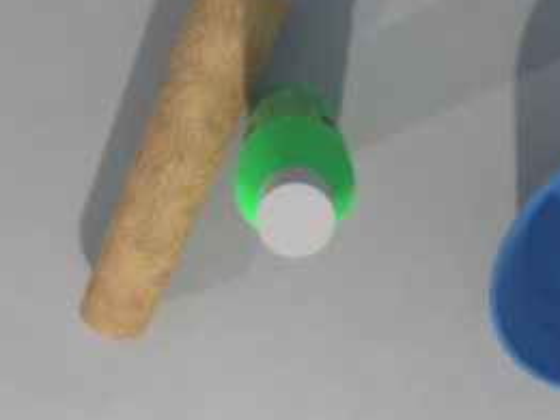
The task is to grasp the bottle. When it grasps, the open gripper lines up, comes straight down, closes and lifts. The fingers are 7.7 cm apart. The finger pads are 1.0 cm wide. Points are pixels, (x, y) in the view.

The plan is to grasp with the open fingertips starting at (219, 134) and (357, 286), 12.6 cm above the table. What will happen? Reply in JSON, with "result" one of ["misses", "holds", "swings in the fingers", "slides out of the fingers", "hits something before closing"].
{"result": "holds"}
